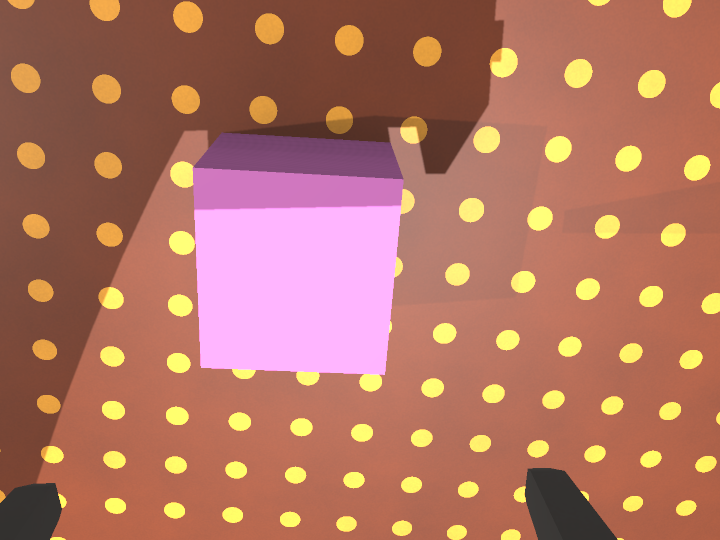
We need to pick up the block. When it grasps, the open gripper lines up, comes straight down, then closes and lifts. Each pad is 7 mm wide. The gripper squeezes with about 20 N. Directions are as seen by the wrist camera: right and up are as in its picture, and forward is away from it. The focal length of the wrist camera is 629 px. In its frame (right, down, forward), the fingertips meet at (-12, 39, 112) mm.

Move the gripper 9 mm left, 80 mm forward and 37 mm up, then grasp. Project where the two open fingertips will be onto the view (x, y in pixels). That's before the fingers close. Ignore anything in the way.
(155, 279) and (427, 273)

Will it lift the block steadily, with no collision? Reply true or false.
true
